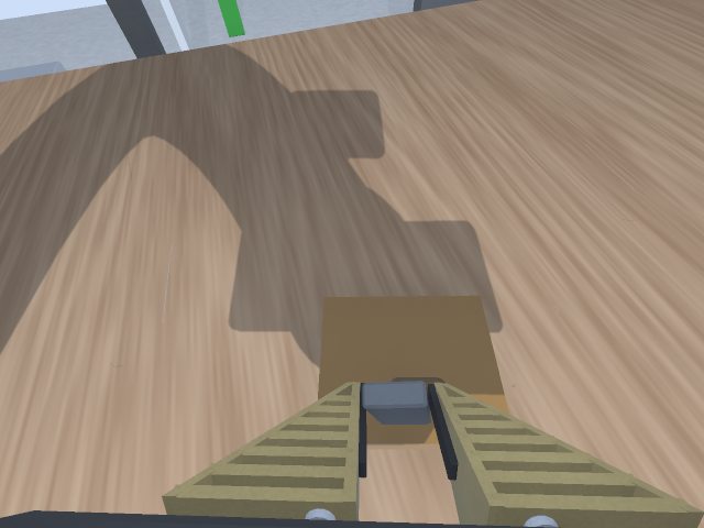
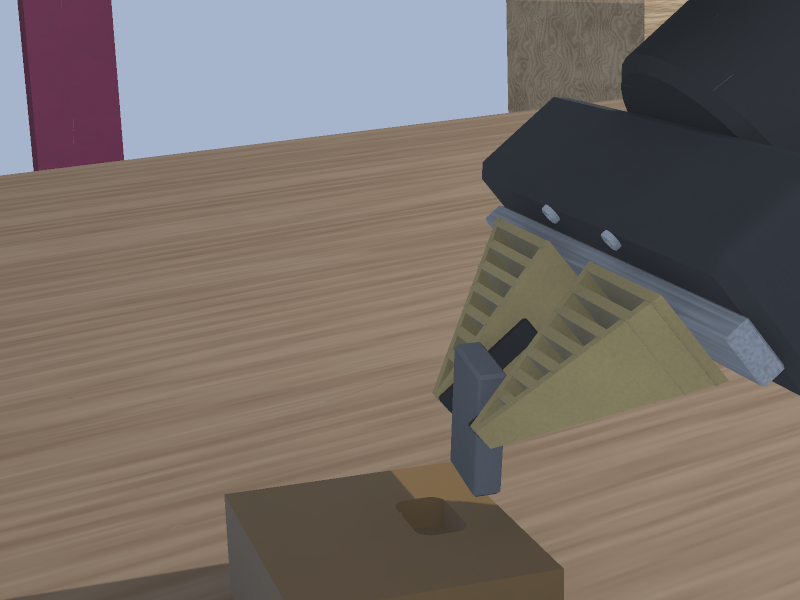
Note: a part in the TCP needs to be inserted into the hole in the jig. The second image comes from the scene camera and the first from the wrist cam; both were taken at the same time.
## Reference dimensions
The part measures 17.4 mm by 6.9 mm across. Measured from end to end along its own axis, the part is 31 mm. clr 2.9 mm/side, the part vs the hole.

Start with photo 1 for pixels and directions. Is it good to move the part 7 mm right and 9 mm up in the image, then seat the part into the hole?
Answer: No. Tilt the part's rear end 11 deg right, pivoting on its leading end. Then make that move, and push it straight in.
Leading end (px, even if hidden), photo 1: (404, 413)
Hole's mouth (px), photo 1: (418, 393)
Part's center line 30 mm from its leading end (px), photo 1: (394, 395)
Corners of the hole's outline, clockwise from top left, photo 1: (388, 377), (446, 377), (451, 411), (389, 411)
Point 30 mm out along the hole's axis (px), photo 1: (431, 372)
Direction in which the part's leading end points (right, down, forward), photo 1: [0.24, 0.55, 0.80]
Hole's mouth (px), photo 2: (430, 515)
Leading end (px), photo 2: (474, 477)
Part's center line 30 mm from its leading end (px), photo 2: (480, 363)
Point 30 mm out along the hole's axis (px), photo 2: (426, 395)
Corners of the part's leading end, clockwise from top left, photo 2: (453, 462), (474, 459), (497, 493), (475, 496)
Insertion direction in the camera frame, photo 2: [0.04, 0.97, 0.24]
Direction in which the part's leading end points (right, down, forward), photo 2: [-0.02, 0.91, 0.42]
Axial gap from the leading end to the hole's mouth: 11 mm
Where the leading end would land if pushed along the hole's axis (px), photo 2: (475, 520)
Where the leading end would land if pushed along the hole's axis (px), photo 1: (402, 418)
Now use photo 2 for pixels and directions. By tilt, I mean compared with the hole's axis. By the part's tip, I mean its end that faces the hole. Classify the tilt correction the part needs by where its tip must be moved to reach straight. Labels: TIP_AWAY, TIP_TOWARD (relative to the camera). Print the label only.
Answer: TIP_TOWARD
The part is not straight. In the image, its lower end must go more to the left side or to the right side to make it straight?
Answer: right
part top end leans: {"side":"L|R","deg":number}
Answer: {"side":"R","deg":3}
